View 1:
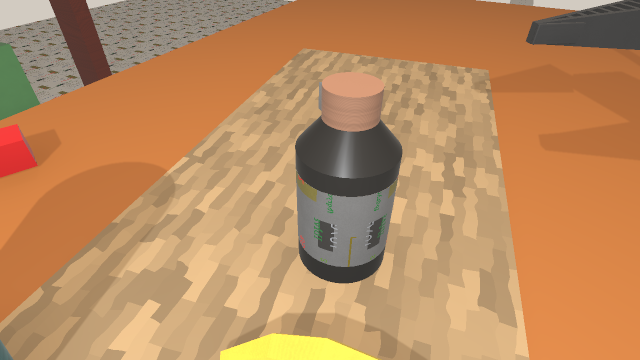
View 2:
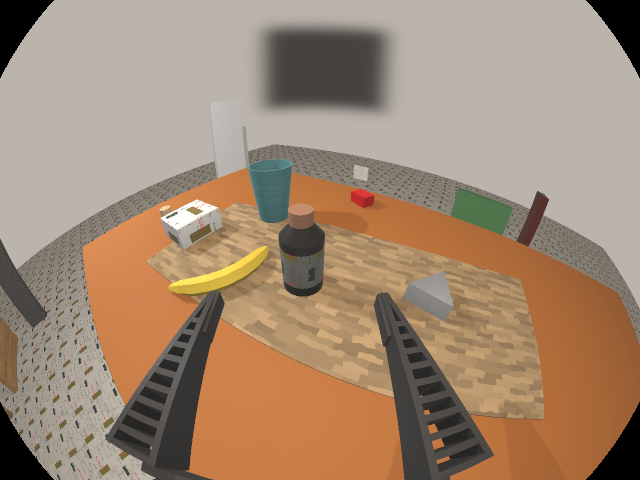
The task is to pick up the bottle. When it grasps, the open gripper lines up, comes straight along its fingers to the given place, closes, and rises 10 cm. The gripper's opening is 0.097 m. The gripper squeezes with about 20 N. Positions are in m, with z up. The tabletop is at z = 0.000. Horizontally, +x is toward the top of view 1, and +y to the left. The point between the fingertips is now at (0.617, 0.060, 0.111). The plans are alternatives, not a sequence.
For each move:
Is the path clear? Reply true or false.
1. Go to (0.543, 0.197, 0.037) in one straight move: false
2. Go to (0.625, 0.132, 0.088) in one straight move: true
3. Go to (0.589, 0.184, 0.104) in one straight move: true
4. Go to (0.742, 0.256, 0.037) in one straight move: false
